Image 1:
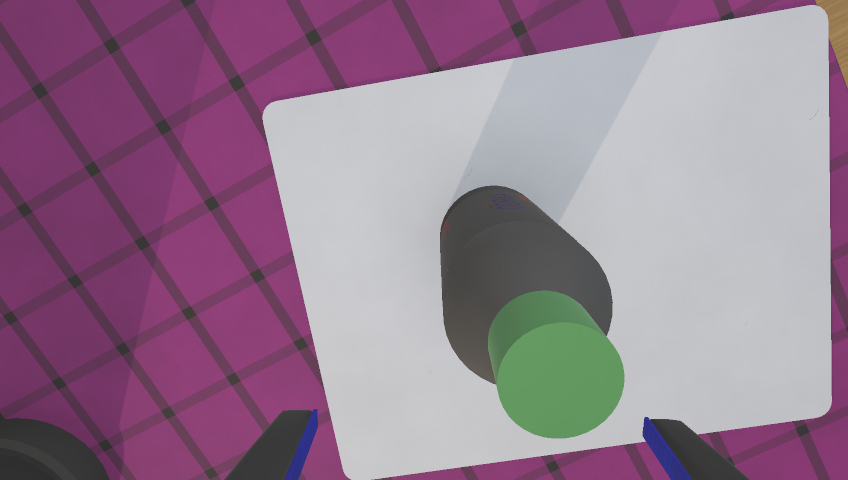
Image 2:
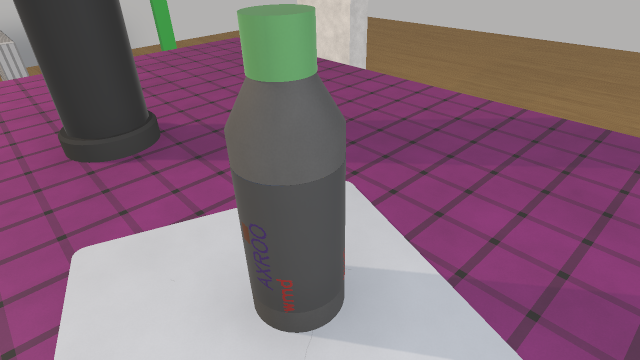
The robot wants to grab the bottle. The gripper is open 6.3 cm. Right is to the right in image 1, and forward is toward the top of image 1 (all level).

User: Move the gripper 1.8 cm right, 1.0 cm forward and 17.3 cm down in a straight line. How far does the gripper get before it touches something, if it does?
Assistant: About 4.6 cm
